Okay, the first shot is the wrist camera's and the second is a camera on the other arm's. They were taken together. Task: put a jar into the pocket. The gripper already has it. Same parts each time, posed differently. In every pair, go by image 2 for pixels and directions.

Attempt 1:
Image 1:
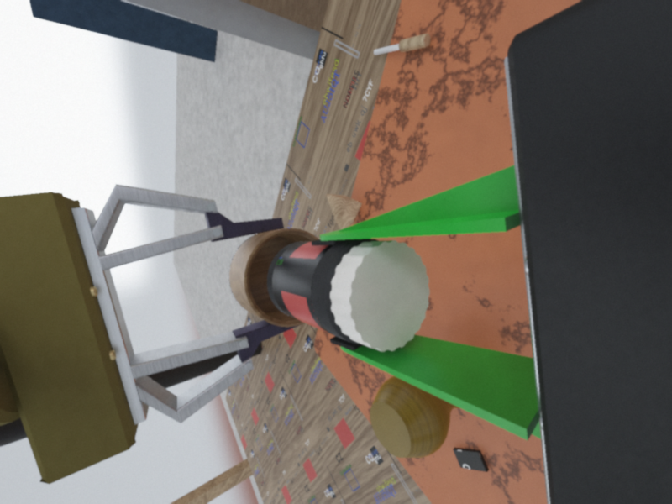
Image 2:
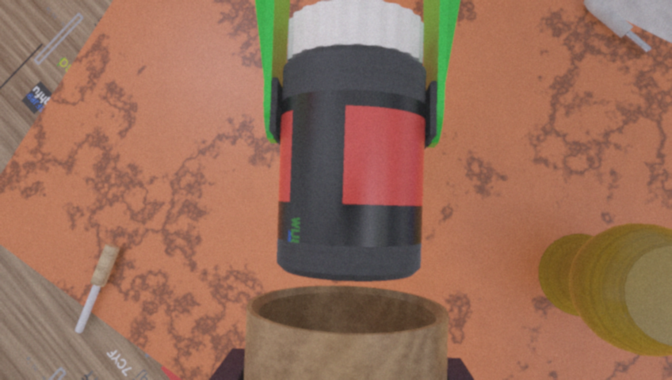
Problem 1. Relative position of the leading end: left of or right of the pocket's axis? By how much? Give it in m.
0.000 m
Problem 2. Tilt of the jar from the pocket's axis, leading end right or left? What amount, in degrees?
0°
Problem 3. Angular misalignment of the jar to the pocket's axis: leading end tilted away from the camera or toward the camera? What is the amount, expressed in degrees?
0°
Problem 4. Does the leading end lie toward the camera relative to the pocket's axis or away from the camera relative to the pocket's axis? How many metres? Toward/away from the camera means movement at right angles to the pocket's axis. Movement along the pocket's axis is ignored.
0.000 m
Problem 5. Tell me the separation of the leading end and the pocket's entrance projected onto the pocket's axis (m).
0.011 m

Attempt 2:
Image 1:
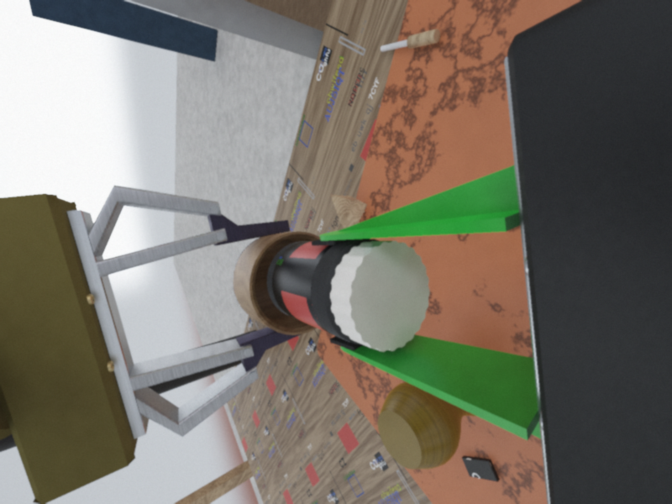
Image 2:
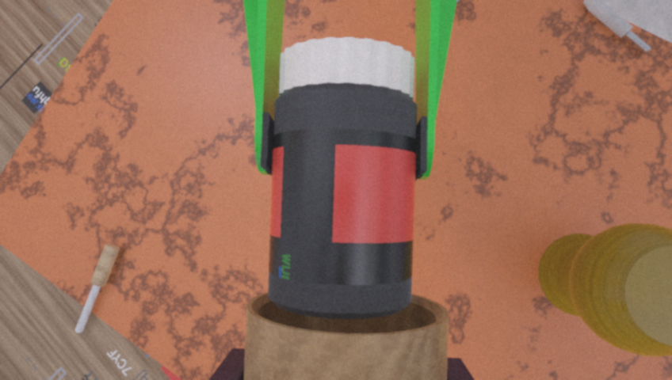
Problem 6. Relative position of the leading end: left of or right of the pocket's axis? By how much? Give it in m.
Left, 0.002 m
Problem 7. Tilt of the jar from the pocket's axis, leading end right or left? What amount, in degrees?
0°
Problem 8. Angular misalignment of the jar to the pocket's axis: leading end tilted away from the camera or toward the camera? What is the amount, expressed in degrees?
0°
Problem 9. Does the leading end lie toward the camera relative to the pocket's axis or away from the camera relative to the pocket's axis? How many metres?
Away, 0.001 m
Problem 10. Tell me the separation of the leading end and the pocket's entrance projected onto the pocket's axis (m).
0.001 m

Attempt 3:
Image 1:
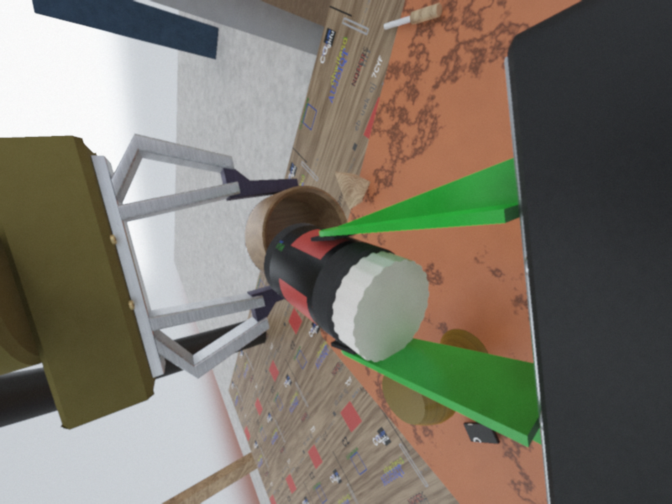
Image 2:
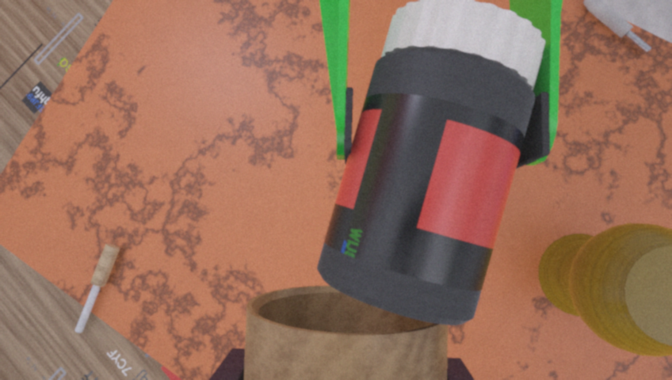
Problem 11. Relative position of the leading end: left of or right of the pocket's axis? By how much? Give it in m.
Right, 0.013 m
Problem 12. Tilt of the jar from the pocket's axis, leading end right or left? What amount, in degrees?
Left, 14°
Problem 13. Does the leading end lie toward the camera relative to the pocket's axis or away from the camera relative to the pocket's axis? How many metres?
Toward, 0.013 m
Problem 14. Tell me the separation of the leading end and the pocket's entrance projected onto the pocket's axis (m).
0.006 m

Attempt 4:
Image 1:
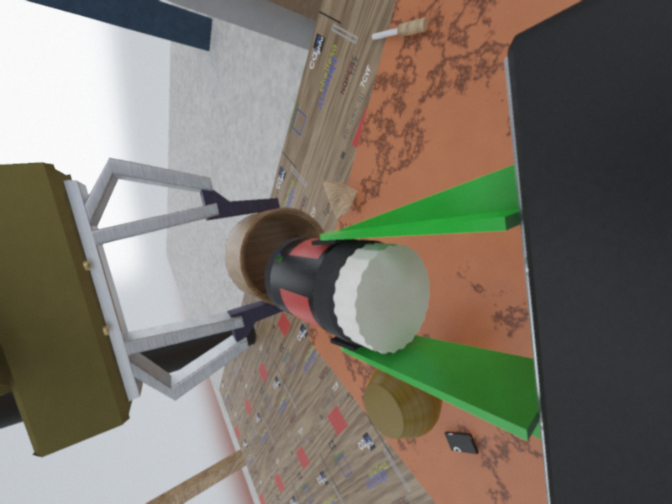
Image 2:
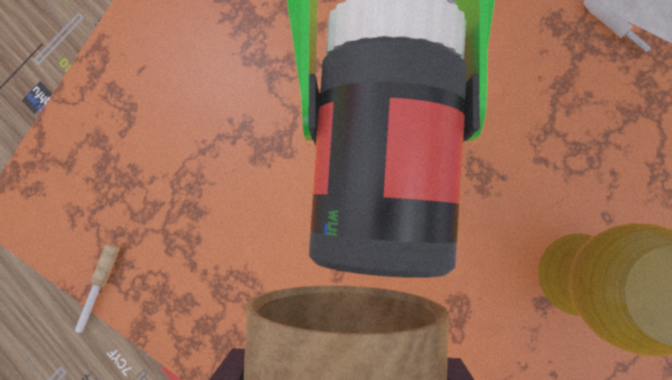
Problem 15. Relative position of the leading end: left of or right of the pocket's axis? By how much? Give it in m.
Right, 0.010 m
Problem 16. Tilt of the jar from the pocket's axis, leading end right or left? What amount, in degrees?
Left, 2°
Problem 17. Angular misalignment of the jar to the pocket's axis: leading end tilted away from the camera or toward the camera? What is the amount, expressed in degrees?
Toward, 1°
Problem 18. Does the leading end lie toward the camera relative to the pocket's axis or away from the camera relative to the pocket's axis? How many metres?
Toward, 0.002 m
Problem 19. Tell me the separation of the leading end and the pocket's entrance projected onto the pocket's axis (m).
0.012 m

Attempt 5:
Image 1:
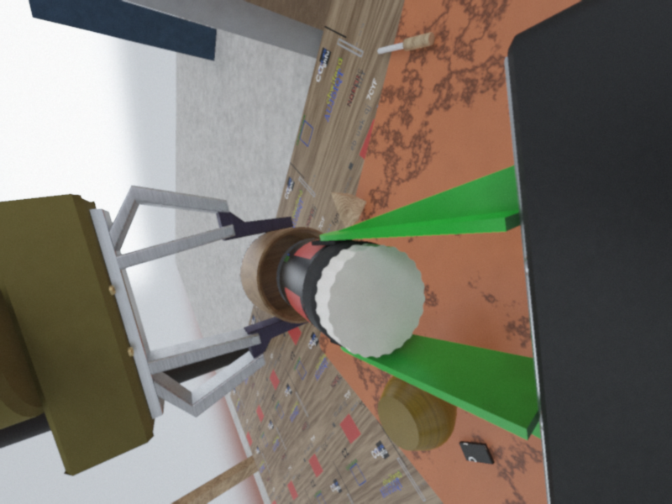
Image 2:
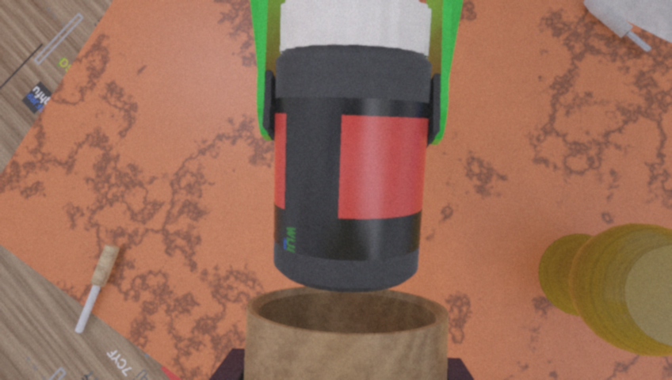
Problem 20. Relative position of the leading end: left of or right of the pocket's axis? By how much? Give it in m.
Left, 0.001 m
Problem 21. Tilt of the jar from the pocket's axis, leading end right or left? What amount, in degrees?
0°
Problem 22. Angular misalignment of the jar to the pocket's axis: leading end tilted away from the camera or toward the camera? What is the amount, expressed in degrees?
Away, 10°
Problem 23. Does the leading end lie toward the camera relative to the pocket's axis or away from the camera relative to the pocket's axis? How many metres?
0.000 m
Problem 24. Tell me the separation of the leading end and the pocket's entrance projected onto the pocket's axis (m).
0.011 m
